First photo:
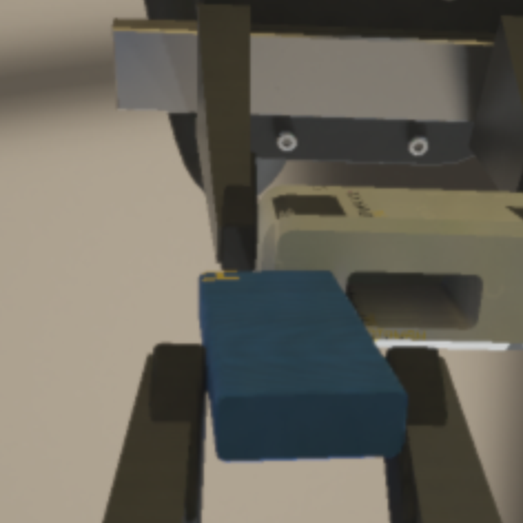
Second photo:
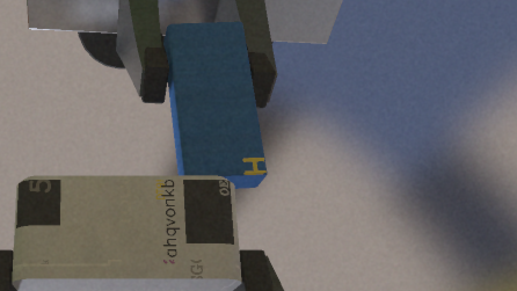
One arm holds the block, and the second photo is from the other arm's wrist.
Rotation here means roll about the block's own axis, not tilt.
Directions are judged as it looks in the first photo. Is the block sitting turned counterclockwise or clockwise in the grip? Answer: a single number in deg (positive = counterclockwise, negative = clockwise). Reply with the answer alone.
0
